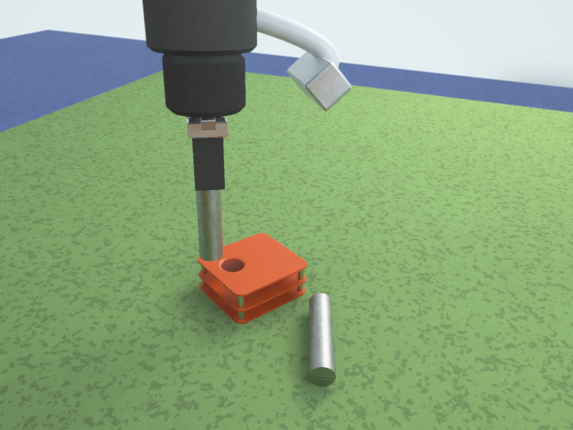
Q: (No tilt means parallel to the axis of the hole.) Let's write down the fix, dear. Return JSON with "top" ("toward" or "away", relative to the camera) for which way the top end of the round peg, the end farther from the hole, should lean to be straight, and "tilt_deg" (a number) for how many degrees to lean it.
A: {"top": "toward", "tilt_deg": 5.0}

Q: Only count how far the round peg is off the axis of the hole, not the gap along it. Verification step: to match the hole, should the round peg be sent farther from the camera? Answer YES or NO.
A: YES

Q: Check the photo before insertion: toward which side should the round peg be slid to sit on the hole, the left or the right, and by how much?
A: The right, 16 mm

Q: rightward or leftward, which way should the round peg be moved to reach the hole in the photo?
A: rightward

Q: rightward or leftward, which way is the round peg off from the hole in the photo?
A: leftward
